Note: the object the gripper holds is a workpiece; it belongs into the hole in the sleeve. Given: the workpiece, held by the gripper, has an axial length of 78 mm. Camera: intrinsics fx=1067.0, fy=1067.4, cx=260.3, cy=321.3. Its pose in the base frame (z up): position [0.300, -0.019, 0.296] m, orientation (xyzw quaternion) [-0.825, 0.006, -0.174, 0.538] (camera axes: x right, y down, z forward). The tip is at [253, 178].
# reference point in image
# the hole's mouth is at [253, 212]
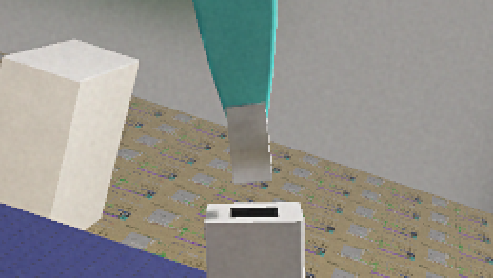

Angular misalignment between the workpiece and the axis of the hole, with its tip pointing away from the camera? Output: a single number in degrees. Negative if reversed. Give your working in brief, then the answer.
If it were straight, the workpiece would be seen about 80° from end-on
It's seen about 77° from end-on
Its back end leans 80 - 77 = 3° toward the camera, so its tip points away from the camera
Answer: +3

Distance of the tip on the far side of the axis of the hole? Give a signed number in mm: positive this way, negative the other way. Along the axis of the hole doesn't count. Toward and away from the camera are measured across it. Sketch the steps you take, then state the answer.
Tip at [253, 178], hole at [253, 212]
Gap along the axis ≈ 5.1 mm
Pushed straight in, it lands at [254, 208]
Its miss has a component of 3.9 px away from the camera
Scale that way ≈ 1.2 px/mm
Offset = 3.9 / 1.2 = 3.2 mm
Answer: +3.2

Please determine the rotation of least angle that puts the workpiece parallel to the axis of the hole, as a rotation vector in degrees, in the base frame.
[-2, 5, -1]

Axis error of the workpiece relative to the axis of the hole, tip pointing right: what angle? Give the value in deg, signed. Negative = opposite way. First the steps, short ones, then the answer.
Tip at [253, 178]
20 mm back along its center line: [241, 56]
If it were straight, that would be at [250, 55]
The difference has a component of 9.5 px left
At about 6.2 px/mm, that's 9.5 / 6.2 = 1.5 mm
Its back end leans asin(1.5 / 20) = 4° that way, so its tip points right
Answer: +4

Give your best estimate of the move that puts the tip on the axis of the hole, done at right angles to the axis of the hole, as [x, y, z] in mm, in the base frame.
[-0.7, -3.2, 0.2]

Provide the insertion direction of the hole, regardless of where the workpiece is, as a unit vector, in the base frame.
[0.28, -0.14, -0.95]

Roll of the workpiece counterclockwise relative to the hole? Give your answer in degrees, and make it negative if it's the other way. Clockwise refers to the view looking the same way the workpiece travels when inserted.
-1

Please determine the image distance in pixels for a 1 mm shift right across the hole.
6.0

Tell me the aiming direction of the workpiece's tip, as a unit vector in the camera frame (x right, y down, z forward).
[0.10, 0.93, 0.36]

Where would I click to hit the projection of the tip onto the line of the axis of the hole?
[253, 181]

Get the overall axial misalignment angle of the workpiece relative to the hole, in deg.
6
